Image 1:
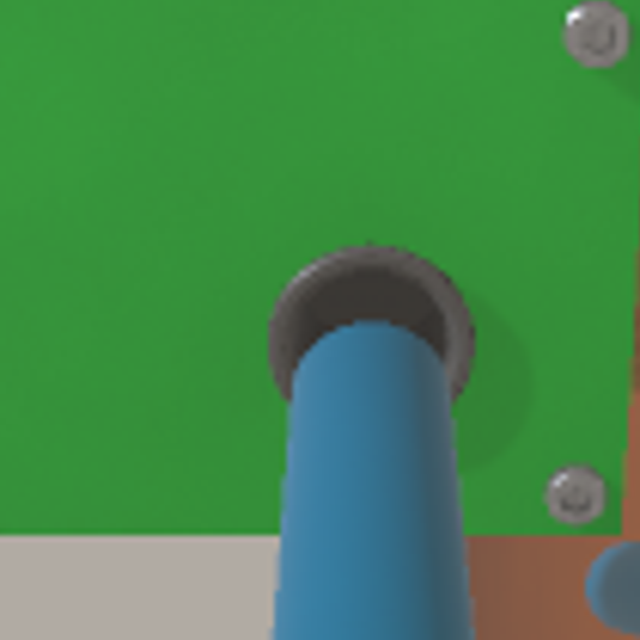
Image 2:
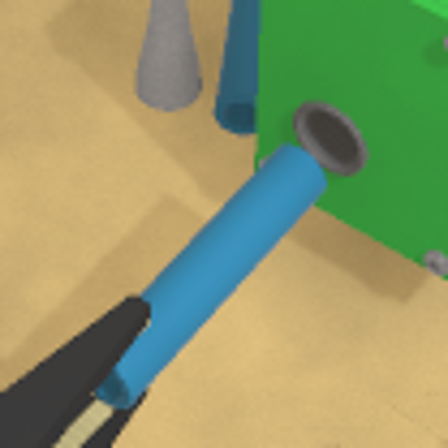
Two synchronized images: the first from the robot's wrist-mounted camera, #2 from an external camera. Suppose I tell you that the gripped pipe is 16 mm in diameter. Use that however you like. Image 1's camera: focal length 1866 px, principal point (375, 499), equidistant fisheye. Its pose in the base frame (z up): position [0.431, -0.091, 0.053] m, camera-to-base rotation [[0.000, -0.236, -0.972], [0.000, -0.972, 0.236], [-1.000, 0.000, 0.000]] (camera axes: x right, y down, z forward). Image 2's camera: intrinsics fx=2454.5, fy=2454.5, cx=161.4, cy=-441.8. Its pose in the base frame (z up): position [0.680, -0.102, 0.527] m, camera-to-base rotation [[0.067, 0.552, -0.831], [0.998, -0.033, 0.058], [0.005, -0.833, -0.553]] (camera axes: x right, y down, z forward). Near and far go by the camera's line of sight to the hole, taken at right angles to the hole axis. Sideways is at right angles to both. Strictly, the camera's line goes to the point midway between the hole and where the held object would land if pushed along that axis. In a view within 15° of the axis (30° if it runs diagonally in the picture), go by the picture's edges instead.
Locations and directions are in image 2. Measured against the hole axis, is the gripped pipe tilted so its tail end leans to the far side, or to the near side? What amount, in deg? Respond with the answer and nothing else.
0 degrees

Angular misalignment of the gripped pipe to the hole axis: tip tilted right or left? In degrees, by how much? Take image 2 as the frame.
0 degrees

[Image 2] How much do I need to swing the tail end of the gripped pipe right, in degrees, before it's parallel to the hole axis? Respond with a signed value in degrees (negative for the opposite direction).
0
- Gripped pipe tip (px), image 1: (370, 396)
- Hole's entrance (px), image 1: (370, 348)
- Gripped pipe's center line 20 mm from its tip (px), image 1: (371, 486)
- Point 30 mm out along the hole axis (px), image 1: (370, 474)
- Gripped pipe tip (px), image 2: (300, 170)
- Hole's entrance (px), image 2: (327, 140)
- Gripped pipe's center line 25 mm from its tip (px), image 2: (243, 232)
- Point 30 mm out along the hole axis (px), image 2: (260, 212)
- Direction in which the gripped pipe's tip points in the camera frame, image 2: [0.60, -0.44, 0.66]
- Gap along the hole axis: 12.7 mm
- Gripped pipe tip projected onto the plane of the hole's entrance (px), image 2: (328, 140)
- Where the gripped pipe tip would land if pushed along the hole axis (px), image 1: (371, 348)

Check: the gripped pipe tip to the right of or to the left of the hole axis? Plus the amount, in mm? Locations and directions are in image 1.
0.0 mm

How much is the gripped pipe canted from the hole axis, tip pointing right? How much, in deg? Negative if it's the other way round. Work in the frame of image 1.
0
